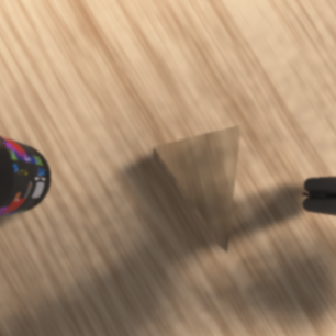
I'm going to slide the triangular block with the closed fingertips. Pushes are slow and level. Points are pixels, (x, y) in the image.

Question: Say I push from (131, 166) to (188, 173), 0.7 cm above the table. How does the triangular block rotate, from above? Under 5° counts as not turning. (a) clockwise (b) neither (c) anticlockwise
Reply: a
